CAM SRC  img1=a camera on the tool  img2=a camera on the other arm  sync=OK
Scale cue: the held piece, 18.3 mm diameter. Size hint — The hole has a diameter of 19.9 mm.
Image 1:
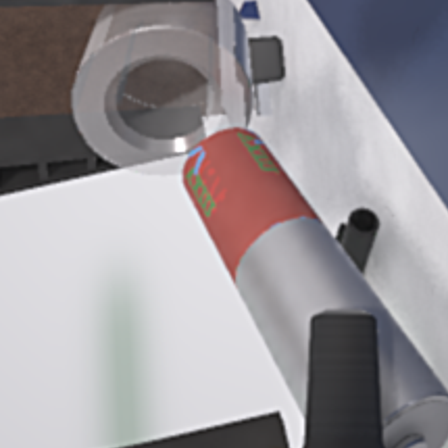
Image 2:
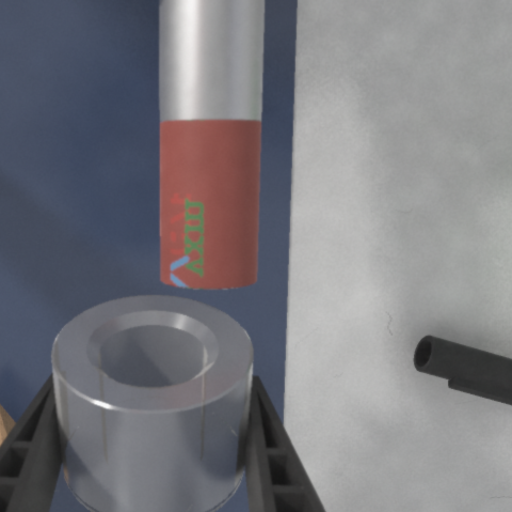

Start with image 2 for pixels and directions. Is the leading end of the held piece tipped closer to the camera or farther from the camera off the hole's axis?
closer
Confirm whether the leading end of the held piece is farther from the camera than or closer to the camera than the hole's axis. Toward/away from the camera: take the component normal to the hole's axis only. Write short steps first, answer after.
Image 2: leading end at (208, 281), hole at (152, 346)
Image 1: leading end at (224, 164), hole at (164, 106)
Let g be the gap along the axis, d the offset away from image 2's camera, and s the offset to the right in image 2
s ≈ 10.2 mm
In image 2 it looks 12.1 mm out along the axis: 0.82 g + 0.58 d - 0.03 s = 12.1
In image 1 it looks 13.5 mm across the axis (right is positive): 0.99 d + 0.11 s = 13.5
Solving: g = 6.3 mm, d = 12.5 mm
Answer: farther
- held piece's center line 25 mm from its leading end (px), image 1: (275, 245)
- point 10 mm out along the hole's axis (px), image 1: (161, 134)
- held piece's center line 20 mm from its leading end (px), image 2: (209, 173)
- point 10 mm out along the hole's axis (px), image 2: (152, 298)
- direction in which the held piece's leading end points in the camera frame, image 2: [0.00, 0.97, 0.23]
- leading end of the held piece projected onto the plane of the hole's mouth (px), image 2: (207, 309)
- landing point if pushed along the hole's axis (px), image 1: (224, 145)
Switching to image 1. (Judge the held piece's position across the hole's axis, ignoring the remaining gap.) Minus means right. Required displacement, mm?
12.7 mm
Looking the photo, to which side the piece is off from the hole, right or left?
Right
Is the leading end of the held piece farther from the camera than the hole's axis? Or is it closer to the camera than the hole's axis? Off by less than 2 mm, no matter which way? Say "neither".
farther
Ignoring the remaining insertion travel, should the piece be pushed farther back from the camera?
No.
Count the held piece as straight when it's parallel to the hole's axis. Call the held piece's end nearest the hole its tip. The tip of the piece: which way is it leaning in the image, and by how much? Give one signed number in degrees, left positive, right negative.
20°
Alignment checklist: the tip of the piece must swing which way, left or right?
right
